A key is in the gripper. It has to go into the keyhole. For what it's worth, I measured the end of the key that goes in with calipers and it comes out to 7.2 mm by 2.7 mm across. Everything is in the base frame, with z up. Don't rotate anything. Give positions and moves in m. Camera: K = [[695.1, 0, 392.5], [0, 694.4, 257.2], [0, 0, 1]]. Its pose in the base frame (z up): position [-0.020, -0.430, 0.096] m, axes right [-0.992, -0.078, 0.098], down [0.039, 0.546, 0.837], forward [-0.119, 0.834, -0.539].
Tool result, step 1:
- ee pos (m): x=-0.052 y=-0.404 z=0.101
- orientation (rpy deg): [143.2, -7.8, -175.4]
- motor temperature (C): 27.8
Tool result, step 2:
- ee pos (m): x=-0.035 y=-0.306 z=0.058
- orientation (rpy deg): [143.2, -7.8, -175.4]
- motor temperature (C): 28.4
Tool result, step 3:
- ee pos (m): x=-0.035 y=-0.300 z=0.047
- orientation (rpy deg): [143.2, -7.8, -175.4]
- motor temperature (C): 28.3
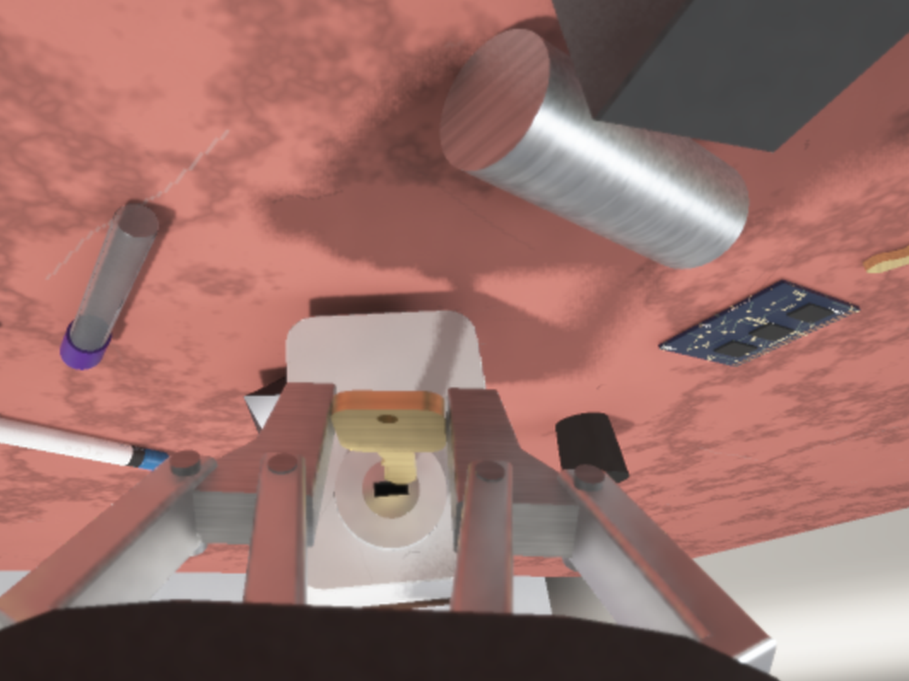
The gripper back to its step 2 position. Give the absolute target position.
x=-0.035 y=-0.306 z=0.058
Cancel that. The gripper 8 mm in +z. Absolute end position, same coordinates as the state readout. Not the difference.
x=-0.035 y=-0.300 z=0.055
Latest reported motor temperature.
28.3 C
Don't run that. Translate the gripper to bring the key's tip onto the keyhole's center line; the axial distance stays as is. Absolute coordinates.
x=-0.033 y=-0.300 z=0.049
